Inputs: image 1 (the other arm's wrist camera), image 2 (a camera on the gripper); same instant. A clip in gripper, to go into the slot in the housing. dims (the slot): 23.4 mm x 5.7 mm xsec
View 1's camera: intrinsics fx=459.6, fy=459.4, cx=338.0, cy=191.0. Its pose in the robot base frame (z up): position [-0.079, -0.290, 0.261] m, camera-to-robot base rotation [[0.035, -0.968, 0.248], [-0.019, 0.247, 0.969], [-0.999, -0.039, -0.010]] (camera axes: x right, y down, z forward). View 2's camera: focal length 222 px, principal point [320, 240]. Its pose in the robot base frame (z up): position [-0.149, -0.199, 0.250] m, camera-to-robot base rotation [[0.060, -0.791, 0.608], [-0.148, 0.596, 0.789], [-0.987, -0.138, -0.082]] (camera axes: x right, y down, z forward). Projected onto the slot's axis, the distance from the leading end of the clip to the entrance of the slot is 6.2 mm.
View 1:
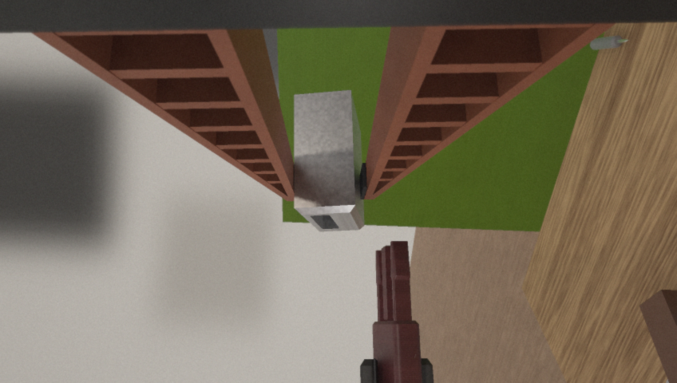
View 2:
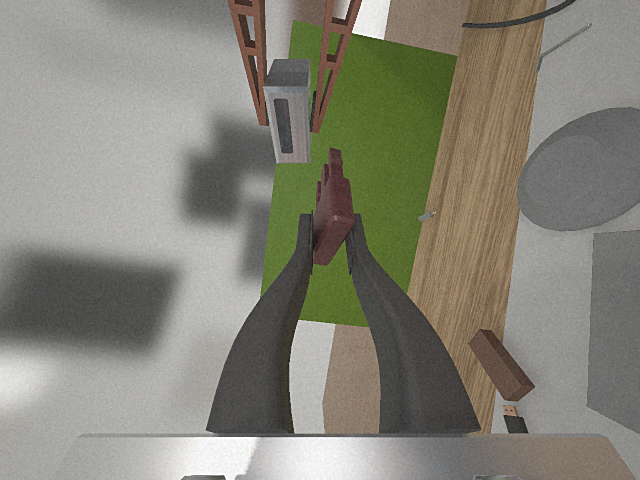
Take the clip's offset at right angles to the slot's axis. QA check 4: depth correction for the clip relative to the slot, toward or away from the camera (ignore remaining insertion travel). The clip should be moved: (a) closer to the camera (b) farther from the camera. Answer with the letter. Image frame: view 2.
a

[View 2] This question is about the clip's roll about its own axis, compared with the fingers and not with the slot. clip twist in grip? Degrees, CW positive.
+18°

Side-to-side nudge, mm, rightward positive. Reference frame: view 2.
-20.8 mm

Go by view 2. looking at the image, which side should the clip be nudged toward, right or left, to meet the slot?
left

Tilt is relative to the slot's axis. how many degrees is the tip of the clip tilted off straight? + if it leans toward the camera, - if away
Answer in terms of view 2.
-2°

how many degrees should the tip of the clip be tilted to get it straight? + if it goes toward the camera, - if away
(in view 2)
+2°

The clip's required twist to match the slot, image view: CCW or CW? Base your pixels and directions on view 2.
CCW

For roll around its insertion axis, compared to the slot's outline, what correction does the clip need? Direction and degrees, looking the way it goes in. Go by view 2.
Counterclockwise 18°

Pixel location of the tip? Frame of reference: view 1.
[390, 246]

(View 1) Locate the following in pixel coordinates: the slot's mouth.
[325, 222]

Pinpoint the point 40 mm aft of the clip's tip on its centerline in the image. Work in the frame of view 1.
[396, 375]

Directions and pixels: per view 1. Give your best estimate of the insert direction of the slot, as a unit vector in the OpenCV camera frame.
[-0.03, -0.97, 0.25]

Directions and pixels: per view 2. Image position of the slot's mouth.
[284, 128]

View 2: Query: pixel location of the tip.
[328, 168]

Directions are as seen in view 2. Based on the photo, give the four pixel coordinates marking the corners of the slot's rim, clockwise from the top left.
[273, 98], [287, 98], [293, 153], [281, 153]

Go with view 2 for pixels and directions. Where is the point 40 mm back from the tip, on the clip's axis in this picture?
[329, 232]

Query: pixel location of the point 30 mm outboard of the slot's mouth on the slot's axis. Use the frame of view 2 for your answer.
[276, 170]

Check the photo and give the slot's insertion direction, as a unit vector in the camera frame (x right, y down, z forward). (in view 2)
[0.00, -0.80, 0.60]

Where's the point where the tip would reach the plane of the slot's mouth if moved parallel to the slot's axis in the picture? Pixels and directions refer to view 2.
[327, 160]

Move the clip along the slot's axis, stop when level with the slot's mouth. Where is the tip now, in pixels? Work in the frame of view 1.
[389, 228]
